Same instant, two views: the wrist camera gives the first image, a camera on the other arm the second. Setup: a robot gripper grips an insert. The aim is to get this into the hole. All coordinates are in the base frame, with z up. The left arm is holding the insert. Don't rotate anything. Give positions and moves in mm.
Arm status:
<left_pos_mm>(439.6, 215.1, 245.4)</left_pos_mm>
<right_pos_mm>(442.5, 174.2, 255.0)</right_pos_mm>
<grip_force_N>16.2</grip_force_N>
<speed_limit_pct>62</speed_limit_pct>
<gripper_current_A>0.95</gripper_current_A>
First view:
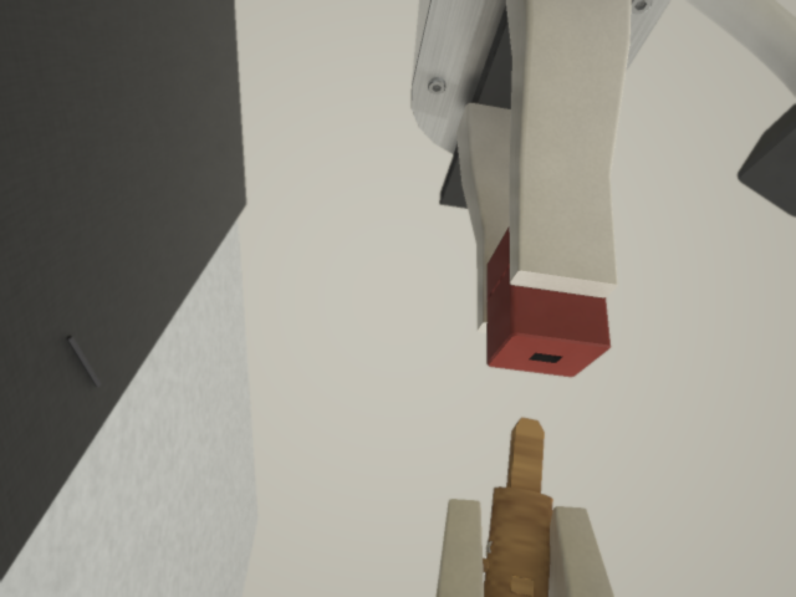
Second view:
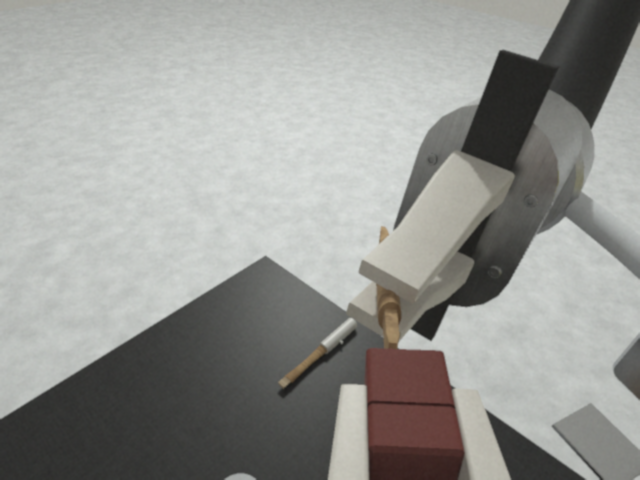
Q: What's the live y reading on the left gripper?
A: 215.1 mm
